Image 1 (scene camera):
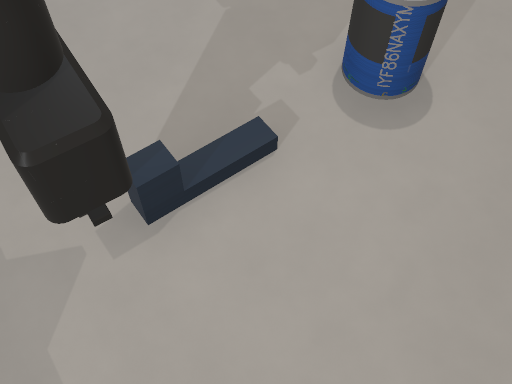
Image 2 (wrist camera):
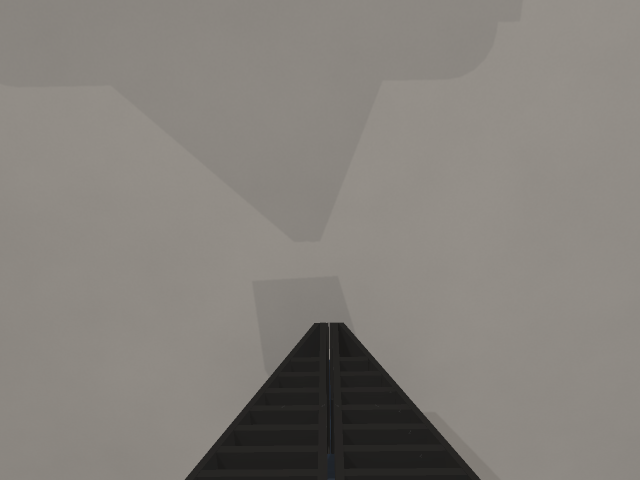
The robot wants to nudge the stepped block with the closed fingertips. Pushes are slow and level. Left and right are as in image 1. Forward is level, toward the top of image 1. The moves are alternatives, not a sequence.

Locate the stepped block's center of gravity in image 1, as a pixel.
[187, 171]

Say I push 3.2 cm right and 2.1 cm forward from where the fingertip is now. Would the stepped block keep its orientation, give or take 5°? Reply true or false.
true

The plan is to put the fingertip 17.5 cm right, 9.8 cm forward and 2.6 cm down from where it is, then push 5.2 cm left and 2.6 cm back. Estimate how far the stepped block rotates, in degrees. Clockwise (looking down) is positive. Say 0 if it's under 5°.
0

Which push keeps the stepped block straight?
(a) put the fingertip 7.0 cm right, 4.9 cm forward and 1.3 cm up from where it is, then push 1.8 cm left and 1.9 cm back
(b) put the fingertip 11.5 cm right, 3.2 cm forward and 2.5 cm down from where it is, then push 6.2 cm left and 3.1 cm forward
(a)

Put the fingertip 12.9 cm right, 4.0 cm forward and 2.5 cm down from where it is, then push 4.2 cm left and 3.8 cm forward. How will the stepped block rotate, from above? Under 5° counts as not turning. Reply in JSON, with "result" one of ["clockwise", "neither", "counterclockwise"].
{"result": "counterclockwise"}

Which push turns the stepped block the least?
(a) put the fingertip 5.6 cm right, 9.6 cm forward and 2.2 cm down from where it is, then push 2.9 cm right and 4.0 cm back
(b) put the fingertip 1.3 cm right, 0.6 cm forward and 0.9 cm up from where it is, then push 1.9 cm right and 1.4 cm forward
(b)

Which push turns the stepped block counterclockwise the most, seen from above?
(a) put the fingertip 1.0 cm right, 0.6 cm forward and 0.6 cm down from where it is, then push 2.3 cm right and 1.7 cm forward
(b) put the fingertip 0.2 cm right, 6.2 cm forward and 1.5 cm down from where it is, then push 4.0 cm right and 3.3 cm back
(b)
